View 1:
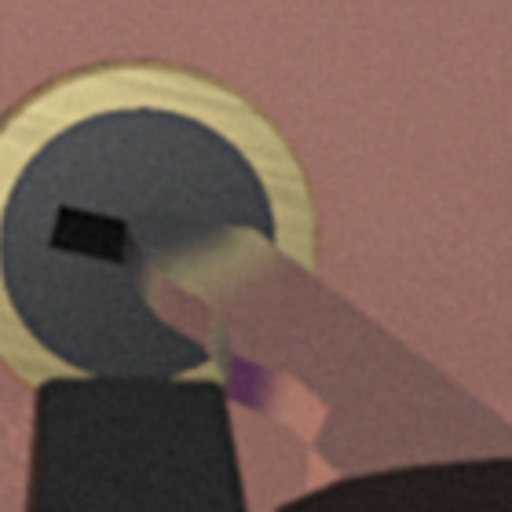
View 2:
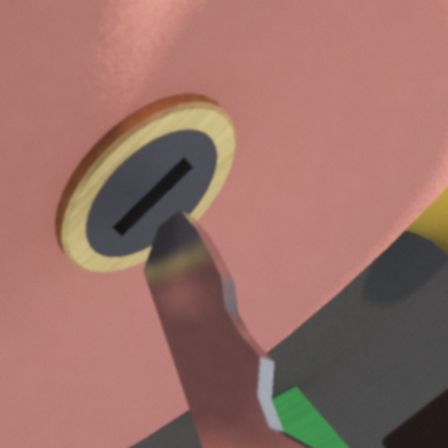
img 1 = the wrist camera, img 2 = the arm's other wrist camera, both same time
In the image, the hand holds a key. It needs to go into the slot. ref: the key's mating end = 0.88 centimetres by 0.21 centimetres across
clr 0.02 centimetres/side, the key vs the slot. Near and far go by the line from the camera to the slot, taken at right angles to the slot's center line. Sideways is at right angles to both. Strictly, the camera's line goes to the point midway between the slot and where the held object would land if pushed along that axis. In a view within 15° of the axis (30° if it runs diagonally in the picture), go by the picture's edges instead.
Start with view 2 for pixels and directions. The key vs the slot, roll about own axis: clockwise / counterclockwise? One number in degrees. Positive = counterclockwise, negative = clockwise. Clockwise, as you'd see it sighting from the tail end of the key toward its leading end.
13
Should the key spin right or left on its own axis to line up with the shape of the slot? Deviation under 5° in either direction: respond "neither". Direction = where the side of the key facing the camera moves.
right
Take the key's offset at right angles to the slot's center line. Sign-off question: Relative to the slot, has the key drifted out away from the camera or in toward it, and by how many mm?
Out away from the camera, 1.1 mm
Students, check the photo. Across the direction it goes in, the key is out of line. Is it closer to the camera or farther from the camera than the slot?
Farther
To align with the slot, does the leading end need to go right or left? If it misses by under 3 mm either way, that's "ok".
ok
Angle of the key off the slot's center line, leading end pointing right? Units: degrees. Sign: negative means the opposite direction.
16
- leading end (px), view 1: (148, 234)
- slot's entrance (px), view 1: (137, 245)
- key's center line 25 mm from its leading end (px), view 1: (392, 448)
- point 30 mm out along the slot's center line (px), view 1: (252, 377)
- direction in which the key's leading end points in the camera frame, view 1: [-0.22, -0.28, 0.93]
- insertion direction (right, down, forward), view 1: [0.01, -0.11, 0.99]
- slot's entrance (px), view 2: (151, 197)
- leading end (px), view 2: (175, 221)
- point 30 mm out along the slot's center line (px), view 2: (362, 437)
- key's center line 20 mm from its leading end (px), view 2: (243, 404)
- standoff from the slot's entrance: 3.2 mm
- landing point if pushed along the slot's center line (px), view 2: (157, 200)
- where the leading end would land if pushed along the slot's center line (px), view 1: (139, 225)
